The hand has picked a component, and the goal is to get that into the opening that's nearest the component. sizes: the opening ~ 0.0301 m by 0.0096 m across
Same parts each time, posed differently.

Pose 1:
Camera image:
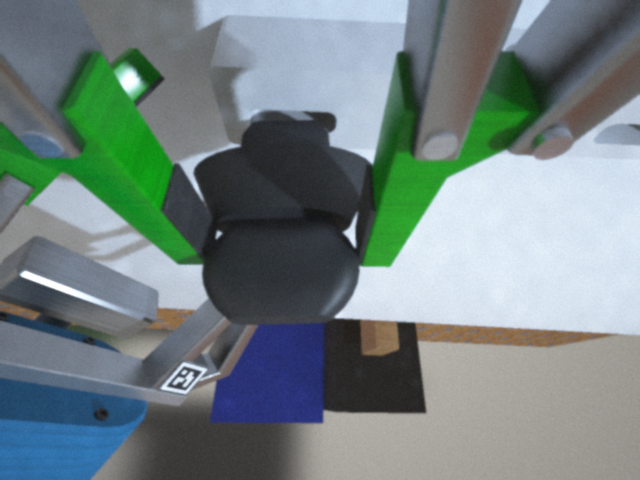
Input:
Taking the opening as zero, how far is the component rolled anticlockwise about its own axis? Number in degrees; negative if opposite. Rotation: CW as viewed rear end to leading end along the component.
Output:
3
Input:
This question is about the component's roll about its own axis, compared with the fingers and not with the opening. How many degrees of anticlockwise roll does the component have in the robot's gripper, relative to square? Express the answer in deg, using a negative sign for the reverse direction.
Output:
0
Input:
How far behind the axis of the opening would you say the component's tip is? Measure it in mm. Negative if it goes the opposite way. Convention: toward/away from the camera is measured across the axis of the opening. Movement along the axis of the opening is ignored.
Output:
1.8

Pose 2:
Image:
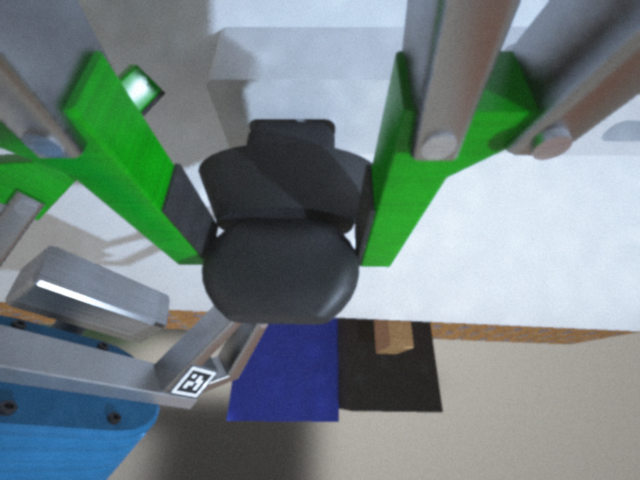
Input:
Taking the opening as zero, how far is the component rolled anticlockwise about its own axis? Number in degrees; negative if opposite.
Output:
0
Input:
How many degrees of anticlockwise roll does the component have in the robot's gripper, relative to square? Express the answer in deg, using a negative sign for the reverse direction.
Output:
0
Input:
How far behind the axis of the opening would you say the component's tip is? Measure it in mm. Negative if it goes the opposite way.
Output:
0.0
